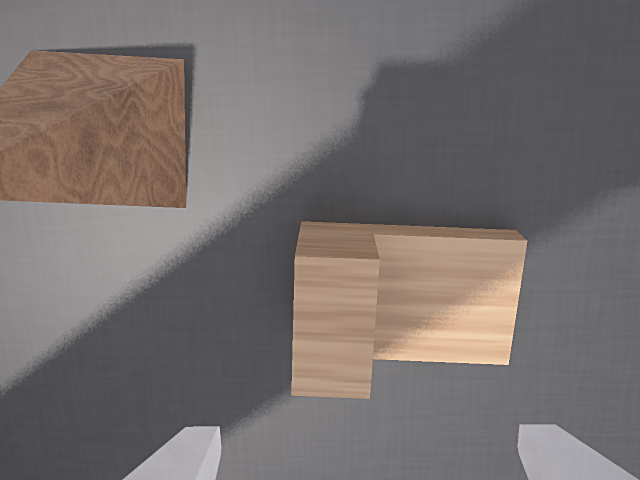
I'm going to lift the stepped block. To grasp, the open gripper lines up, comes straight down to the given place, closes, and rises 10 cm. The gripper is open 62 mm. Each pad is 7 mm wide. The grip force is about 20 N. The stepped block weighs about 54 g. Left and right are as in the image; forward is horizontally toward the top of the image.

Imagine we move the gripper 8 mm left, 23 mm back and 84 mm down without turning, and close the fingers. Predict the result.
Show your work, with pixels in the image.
Open fingertips: (244, 344) and (416, 342)
Their height above the table: 22 mm
Way in: clear.
The fingers overlap it by 18 mm from their tips.
Width at the pads: 26 mm
Once gripped, the pads press on it head-on.
Weight: about 54 g
Center of mass: (378, 300), 22 mm horizontally from the middle of where it's gripped
The pads can hold that.
Answer: It's held firmly, and lifts cleanly.
